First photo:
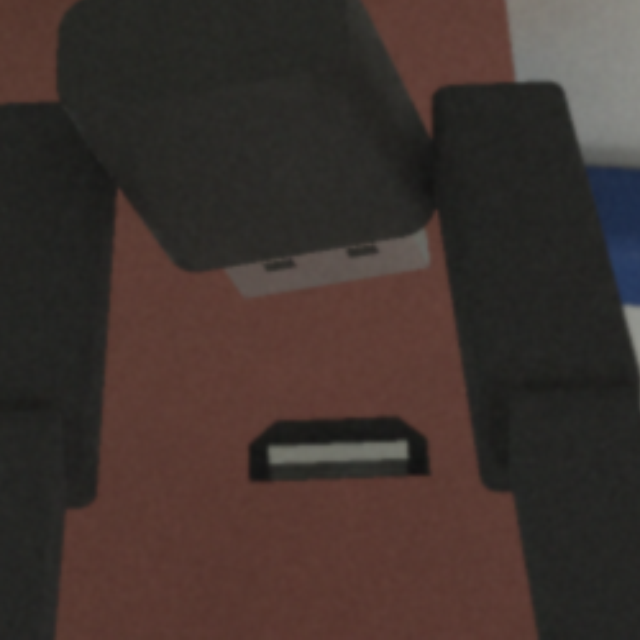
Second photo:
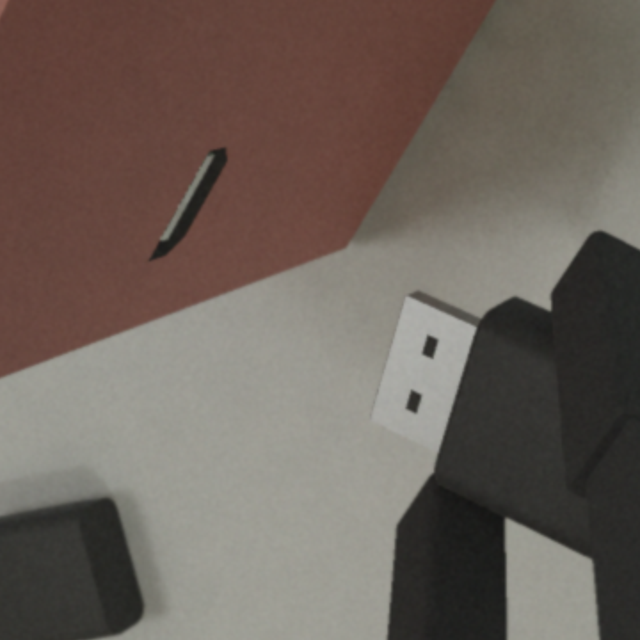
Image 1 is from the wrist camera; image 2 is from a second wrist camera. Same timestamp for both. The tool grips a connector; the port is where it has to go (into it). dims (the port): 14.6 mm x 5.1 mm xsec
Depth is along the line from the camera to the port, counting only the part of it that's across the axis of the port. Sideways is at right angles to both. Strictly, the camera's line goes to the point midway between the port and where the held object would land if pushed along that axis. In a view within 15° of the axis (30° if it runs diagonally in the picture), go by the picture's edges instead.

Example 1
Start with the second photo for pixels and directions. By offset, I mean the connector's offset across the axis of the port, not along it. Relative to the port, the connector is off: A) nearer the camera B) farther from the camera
B
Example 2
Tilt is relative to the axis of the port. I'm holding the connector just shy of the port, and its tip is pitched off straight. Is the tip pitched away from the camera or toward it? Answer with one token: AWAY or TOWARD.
AWAY
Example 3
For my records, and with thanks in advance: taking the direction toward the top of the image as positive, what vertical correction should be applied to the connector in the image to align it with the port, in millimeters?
-1.6 mm
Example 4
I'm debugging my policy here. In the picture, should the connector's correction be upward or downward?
Downward
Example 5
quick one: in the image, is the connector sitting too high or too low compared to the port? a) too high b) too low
a
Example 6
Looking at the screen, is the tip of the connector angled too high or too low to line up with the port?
Too low
